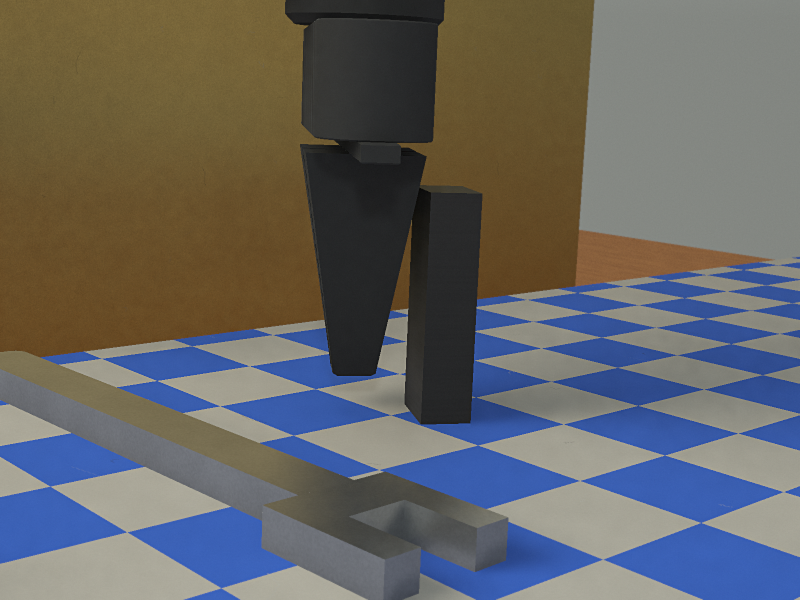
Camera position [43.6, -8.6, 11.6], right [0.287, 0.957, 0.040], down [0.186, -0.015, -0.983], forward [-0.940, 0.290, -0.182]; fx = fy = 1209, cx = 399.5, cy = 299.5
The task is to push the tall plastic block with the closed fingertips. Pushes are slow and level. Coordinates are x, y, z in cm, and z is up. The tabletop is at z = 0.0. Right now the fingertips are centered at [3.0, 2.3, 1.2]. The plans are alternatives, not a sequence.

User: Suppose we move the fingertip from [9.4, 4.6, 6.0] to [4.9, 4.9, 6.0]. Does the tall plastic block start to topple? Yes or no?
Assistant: Yes

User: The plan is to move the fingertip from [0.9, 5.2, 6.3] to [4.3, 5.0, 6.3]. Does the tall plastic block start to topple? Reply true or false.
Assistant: true
